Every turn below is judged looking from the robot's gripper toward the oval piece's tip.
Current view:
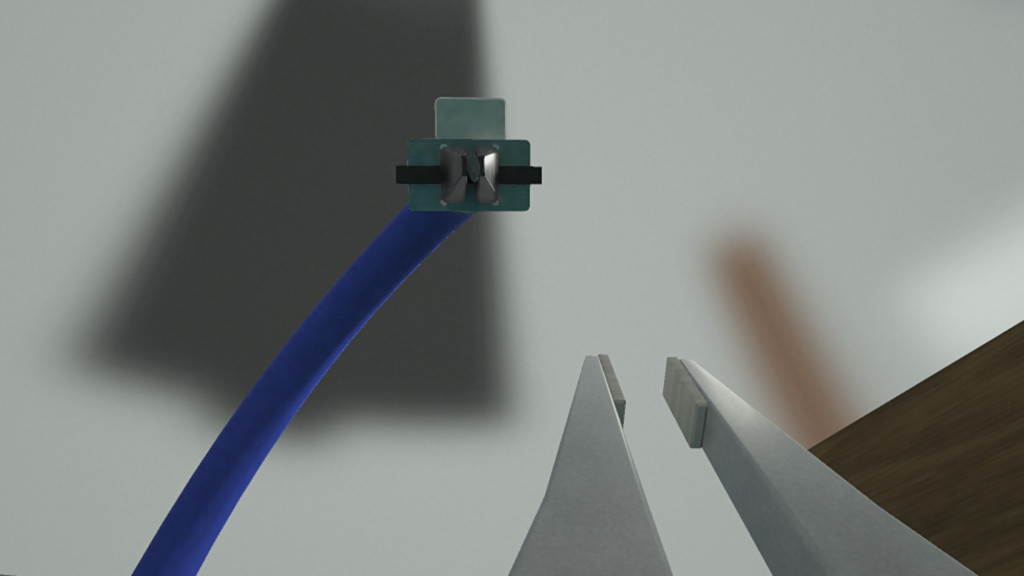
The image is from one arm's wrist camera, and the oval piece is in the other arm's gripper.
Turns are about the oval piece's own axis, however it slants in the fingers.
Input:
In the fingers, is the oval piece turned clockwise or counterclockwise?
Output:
clockwise
